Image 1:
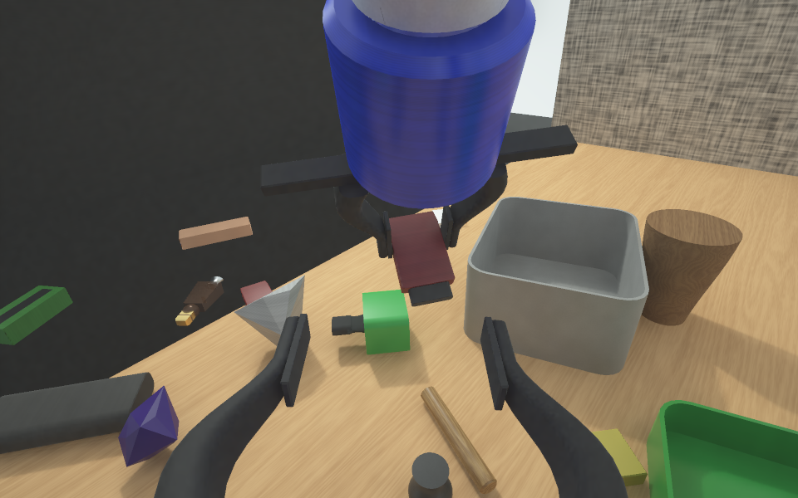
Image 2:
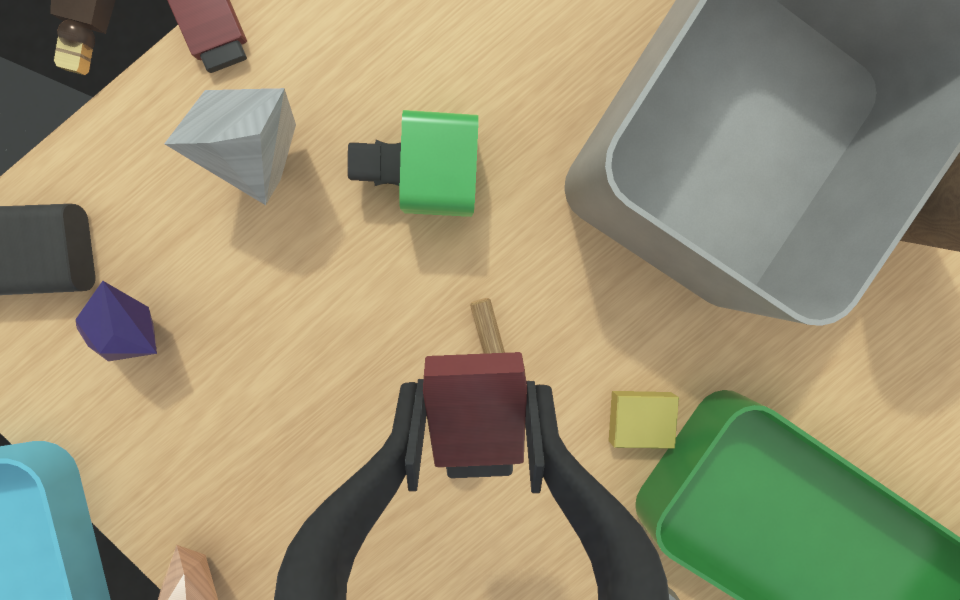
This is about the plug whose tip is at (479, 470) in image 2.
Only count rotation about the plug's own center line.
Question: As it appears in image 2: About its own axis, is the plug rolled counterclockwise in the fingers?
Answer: Yes
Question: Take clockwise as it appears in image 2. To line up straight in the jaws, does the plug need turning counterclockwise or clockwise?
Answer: Clockwise
